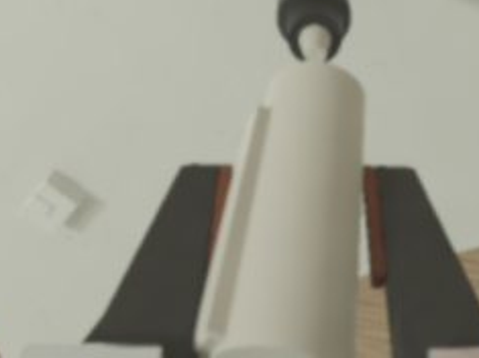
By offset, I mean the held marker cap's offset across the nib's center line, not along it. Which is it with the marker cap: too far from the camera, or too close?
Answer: Too close to the camera, 2.2 mm.
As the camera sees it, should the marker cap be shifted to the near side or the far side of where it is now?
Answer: the far side
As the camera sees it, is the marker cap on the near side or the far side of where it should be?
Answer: the near side
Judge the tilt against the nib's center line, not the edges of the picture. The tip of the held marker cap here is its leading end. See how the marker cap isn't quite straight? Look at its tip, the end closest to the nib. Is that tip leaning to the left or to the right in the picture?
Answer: Right
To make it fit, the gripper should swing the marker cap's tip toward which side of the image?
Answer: Left
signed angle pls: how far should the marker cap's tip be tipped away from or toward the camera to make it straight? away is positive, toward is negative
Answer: +20°
